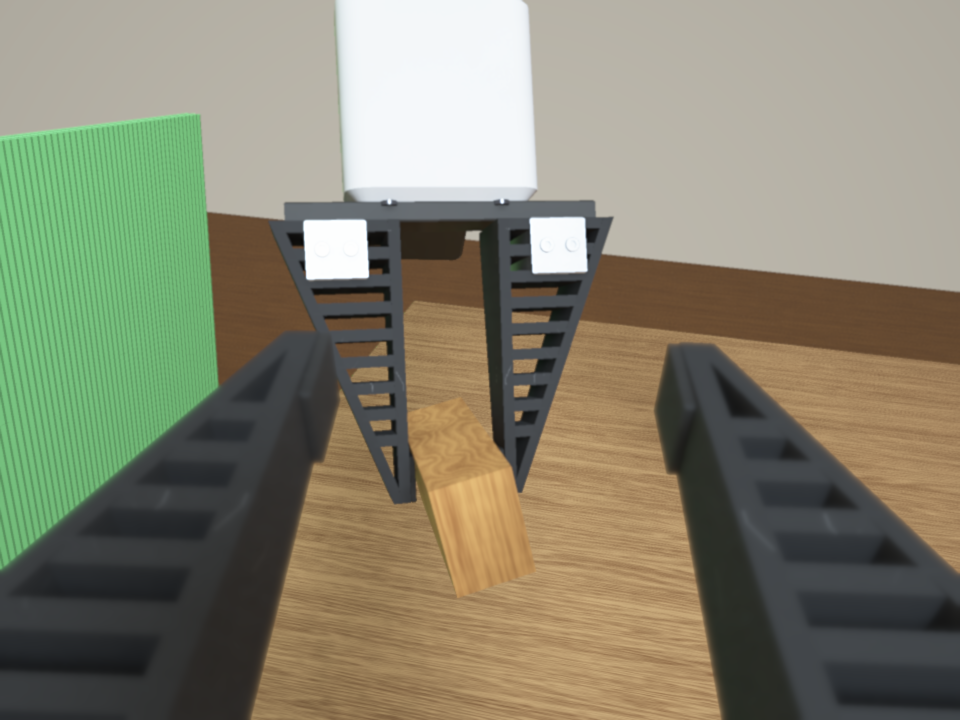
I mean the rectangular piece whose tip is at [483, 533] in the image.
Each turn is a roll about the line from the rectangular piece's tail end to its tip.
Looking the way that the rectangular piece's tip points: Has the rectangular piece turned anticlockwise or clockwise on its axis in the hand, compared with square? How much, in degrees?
clockwise, 13°

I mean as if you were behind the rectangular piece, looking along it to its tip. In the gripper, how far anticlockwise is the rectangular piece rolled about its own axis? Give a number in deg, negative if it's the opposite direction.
-13

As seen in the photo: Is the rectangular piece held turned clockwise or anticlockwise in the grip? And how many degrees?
anticlockwise, 13°

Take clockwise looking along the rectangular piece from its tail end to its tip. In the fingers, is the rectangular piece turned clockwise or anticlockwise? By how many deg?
clockwise, 13°
